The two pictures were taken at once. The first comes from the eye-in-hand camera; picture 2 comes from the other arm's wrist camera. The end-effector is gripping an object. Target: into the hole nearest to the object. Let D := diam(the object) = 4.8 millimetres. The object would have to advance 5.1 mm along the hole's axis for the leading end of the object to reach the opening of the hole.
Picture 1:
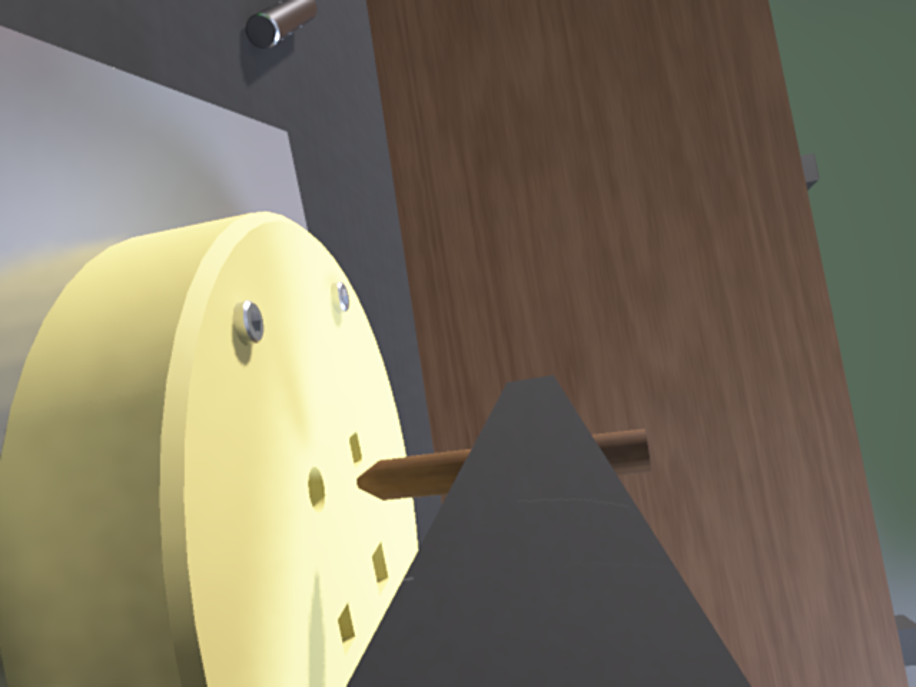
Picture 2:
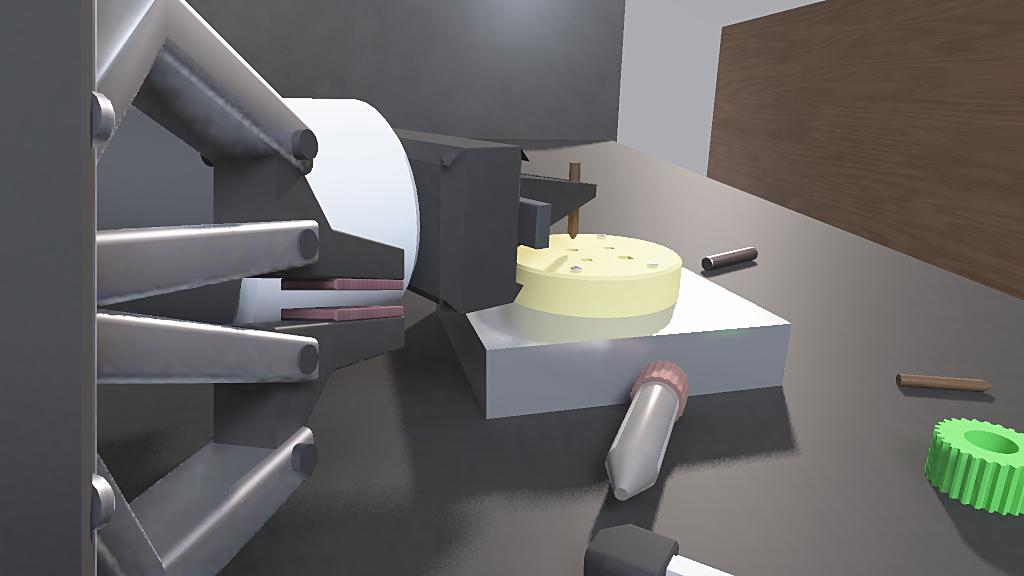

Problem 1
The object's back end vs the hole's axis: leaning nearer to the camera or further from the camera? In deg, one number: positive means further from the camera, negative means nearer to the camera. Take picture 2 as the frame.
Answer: -2

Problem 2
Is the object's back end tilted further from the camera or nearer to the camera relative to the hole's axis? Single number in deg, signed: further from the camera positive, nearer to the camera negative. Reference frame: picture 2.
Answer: -2

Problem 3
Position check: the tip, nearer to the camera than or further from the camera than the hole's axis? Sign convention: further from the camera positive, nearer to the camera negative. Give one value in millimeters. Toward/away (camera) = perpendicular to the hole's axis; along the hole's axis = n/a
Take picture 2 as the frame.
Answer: 0

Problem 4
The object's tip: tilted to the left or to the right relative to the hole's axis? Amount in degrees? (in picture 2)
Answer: 1 degree right

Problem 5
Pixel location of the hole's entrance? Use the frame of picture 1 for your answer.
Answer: (316,489)

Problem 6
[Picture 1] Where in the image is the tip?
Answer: (358,482)

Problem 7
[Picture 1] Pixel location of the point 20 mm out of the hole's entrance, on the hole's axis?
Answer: (481,465)

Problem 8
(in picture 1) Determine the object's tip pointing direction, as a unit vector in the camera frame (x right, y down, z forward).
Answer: [-0.97, 0.14, 0.18]

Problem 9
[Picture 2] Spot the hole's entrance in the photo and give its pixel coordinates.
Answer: (572,249)

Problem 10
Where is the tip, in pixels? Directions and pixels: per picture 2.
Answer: (572,238)

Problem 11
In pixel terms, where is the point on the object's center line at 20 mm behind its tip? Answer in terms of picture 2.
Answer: (574,193)

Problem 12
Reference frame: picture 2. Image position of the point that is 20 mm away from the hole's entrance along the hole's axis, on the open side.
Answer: (574,205)

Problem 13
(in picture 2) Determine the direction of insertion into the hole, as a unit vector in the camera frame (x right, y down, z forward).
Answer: [-0.02, 0.96, 0.29]

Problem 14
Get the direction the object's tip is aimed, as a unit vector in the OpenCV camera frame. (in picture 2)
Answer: [0.00, 0.95, 0.32]

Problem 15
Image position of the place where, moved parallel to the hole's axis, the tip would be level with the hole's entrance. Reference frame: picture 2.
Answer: (572,249)

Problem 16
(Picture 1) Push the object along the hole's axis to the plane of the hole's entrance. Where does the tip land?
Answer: (317,488)
